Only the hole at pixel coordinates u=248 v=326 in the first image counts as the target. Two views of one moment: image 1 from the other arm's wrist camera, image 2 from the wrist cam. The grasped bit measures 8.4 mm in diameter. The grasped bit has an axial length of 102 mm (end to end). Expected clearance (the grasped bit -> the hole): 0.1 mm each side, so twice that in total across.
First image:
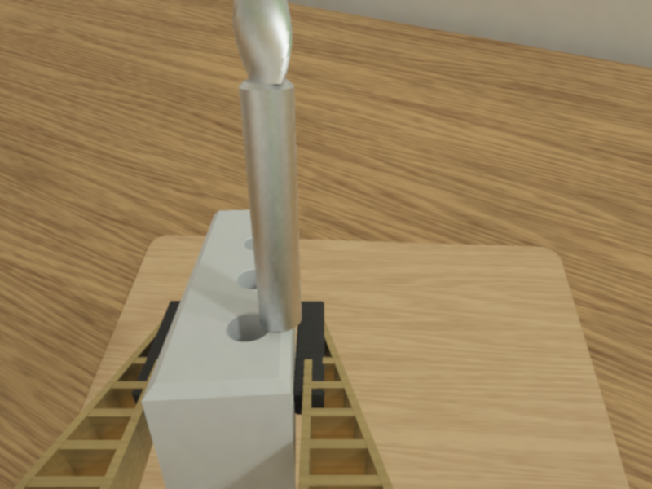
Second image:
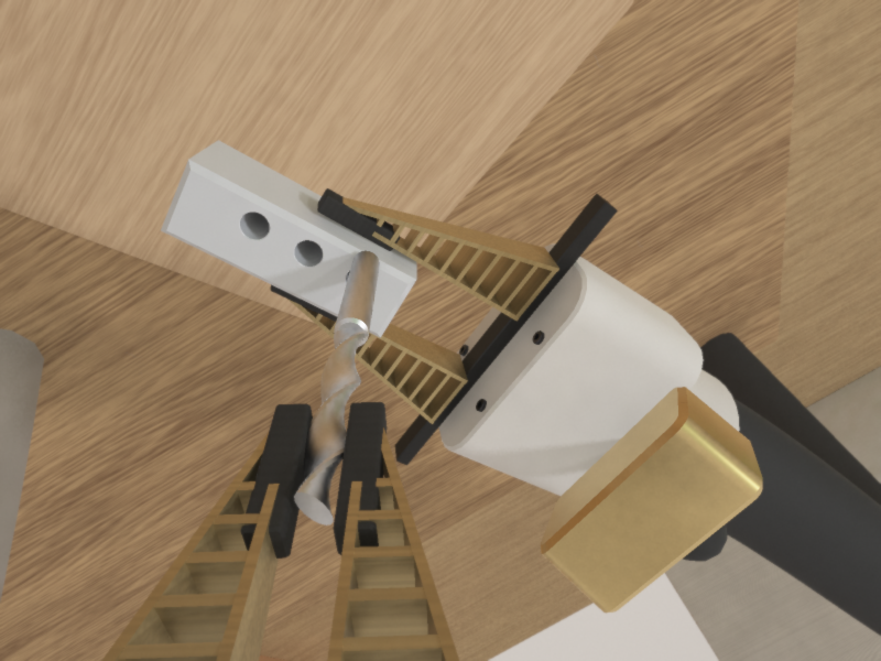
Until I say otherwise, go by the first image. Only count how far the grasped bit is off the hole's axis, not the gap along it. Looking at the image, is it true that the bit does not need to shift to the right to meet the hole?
Yes
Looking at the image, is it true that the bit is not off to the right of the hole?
No
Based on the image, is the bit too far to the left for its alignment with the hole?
No
